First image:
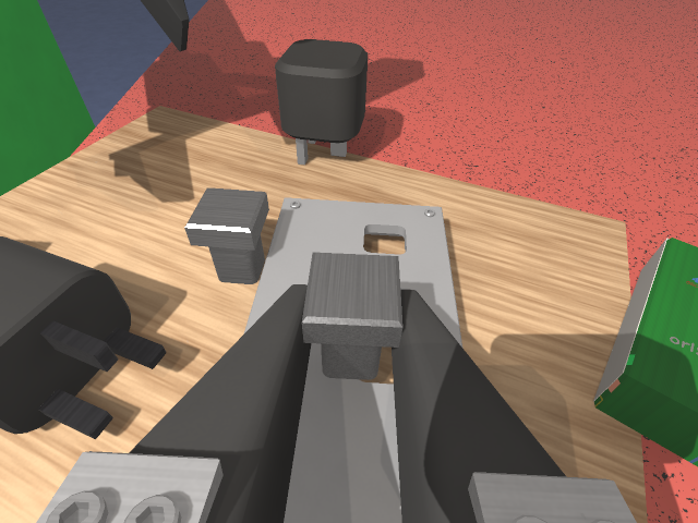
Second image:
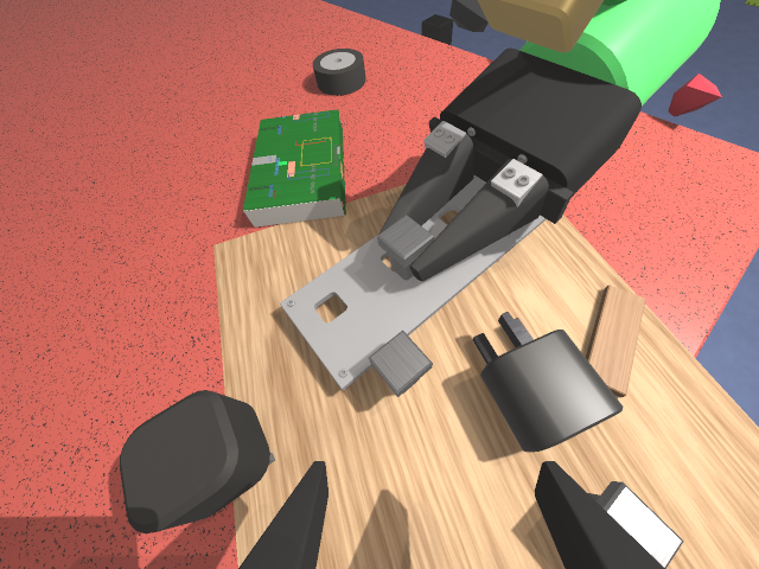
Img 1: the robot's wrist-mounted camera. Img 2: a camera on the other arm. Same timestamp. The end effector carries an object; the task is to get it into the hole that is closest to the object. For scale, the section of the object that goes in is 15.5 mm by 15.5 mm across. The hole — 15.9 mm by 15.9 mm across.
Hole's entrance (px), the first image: x=384, y=358
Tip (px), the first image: x=350, y=354
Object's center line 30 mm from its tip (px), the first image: x=354, y=284
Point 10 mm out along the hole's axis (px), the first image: x=387, y=338
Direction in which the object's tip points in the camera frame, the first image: [-0.02, 0.70, 0.71]
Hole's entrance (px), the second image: x=396, y=258
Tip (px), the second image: x=406, y=266
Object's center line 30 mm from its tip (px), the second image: x=405, y=235
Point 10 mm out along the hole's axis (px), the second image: x=395, y=249
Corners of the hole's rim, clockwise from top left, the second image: x=378, y=258, x=397, y=244, x=414, y=259, x=394, y=273
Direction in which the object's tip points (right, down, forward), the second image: [0.08, 0.50, 0.86]
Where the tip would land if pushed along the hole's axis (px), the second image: x=406, y=267
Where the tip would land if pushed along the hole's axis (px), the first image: x=350, y=356

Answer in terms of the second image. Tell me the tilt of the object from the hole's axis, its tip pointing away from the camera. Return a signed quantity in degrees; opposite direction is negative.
0

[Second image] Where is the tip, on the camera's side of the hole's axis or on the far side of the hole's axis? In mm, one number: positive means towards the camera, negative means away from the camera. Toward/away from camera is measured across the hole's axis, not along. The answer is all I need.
7.4
